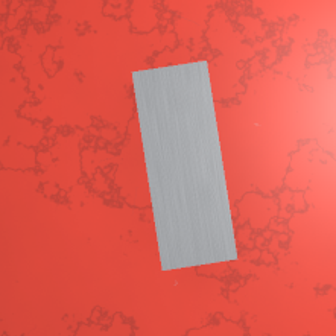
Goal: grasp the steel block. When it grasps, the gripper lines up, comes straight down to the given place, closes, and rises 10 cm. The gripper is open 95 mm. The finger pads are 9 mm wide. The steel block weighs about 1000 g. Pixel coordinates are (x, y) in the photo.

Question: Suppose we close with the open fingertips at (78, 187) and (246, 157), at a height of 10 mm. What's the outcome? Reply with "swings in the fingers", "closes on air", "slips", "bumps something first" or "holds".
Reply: holds
